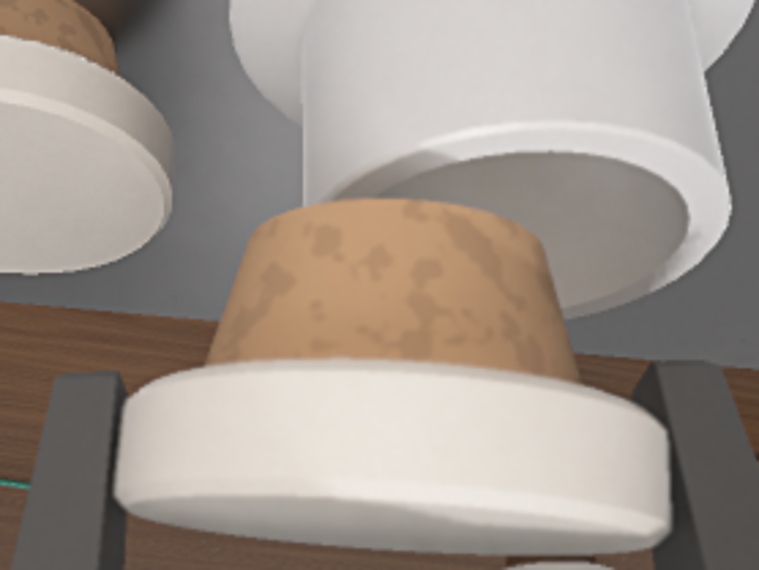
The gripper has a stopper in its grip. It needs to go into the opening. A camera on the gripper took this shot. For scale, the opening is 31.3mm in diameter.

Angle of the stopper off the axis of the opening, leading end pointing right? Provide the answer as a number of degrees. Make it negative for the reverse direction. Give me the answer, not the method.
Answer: 5.2
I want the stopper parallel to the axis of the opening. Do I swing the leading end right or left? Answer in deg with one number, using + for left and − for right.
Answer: 5.2
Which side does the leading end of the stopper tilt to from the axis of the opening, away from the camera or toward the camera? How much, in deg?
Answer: 8.0 degrees toward
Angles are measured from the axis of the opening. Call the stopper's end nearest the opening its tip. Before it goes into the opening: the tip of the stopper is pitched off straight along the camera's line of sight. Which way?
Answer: Toward the lens
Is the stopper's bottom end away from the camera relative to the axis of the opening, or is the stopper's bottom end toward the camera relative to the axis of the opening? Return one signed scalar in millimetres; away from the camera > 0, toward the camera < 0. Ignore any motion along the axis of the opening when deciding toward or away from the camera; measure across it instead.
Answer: -7.3
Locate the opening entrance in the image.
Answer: (510, 245)
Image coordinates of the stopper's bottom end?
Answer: (394, 255)
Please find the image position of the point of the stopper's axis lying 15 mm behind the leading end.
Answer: (387, 427)
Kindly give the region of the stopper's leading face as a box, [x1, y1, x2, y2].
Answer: [248, 199, 544, 298]
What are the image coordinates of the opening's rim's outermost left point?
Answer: (341, 258)
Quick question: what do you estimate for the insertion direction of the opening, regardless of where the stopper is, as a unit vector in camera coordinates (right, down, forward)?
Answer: [0.01, -0.89, 0.46]
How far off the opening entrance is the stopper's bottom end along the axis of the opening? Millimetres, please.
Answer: 4.0 mm
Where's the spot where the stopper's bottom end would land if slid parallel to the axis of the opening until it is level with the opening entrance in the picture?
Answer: (392, 215)
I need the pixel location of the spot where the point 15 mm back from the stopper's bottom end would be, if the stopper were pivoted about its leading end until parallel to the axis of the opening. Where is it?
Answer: (402, 421)
